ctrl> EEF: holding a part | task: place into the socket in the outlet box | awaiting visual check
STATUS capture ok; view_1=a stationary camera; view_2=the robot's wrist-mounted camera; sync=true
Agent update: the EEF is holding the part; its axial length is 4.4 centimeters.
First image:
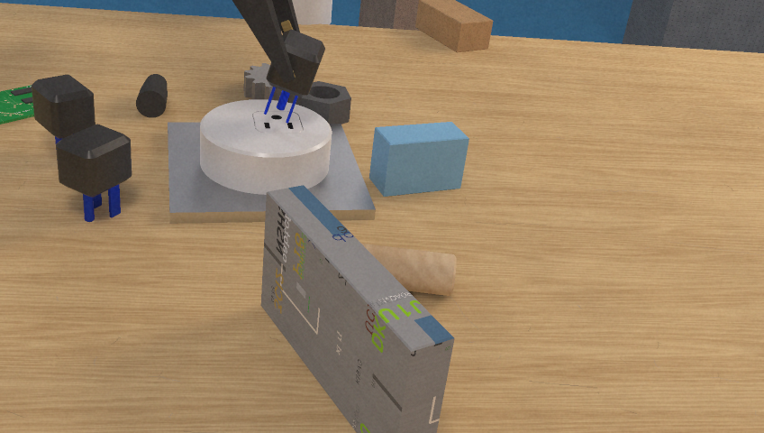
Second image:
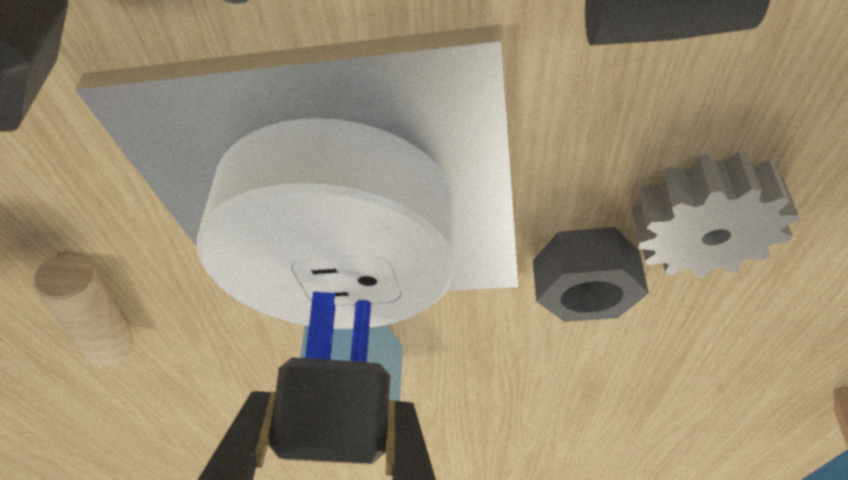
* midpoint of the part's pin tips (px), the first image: (278, 112)
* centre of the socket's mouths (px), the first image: (277, 121)
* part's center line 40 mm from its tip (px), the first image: (301, 48)
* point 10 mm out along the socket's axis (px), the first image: (278, 105)
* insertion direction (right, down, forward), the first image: [-0.11, 0.86, 0.50]
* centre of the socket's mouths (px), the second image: (347, 282)
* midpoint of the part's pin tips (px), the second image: (343, 299)
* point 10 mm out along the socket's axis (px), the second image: (344, 312)
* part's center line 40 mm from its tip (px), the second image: (328, 446)
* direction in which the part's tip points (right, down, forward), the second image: [0.05, -0.93, 0.36]
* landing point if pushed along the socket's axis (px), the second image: (345, 282)
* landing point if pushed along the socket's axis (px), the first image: (277, 122)
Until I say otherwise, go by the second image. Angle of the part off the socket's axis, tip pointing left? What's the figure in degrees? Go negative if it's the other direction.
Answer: 1.1
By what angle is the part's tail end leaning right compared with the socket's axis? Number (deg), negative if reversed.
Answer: 1.1
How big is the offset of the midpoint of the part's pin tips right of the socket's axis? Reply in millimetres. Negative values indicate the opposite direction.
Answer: -1
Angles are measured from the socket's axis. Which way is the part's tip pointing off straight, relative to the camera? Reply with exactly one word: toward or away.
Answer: toward
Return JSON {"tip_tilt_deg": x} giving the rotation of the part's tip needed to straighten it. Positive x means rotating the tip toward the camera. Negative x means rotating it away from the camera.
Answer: {"tip_tilt_deg": -14.9}
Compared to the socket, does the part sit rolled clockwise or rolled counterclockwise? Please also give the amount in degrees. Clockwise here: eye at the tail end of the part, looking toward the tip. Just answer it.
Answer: clockwise, 16.2°
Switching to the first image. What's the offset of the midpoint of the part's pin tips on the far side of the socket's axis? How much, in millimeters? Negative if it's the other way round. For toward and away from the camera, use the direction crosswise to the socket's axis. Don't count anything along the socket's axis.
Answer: -1
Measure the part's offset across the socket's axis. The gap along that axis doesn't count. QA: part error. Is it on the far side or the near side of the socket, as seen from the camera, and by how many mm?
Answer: Near side, 1 mm
